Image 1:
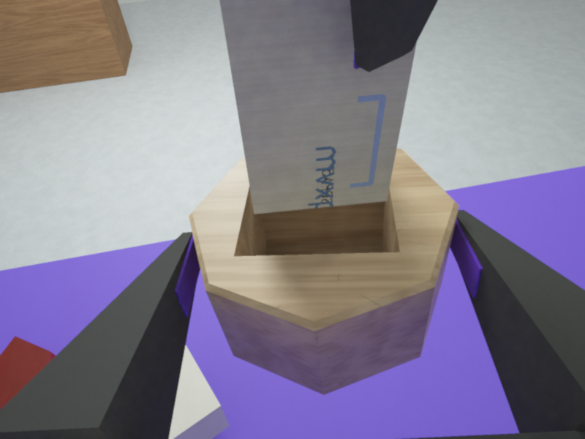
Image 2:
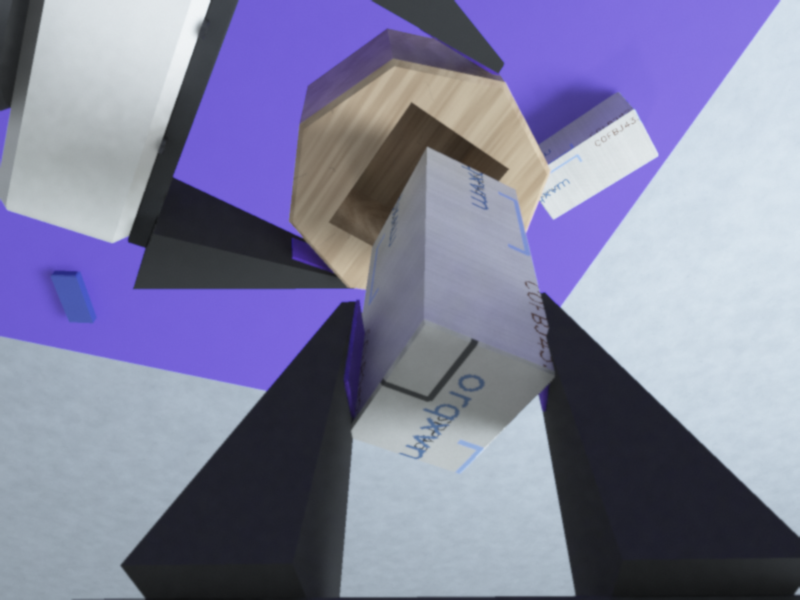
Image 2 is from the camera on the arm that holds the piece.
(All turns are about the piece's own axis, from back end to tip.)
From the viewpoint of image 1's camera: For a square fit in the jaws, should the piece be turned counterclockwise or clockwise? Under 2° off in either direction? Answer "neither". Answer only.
counterclockwise
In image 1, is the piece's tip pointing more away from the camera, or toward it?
away
